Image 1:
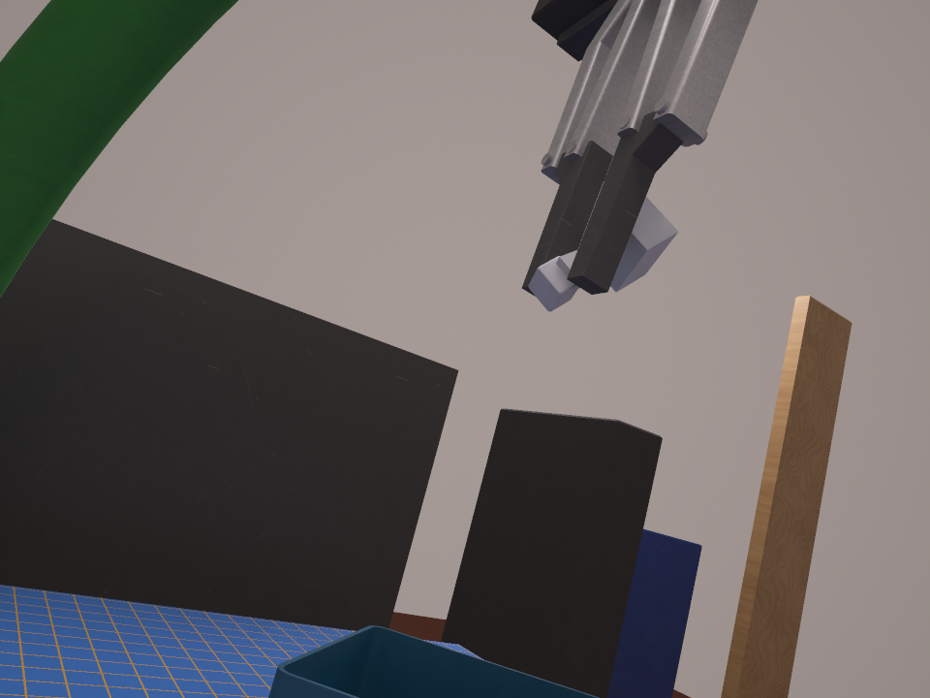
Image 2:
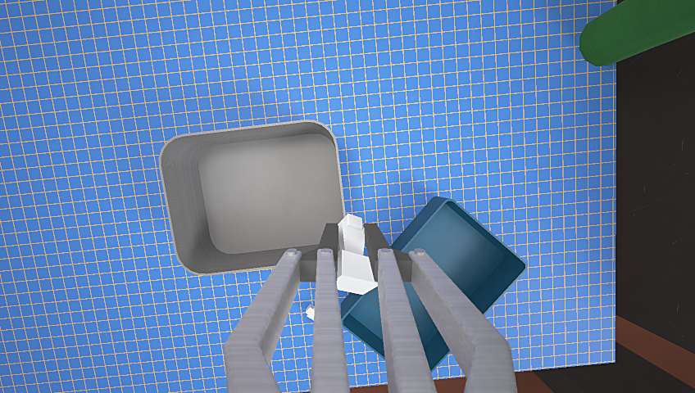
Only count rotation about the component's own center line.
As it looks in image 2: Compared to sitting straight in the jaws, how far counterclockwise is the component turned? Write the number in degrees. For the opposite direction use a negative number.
-29
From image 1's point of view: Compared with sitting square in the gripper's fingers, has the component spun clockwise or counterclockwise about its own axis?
Counterclockwise
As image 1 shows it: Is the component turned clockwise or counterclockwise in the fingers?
Counterclockwise
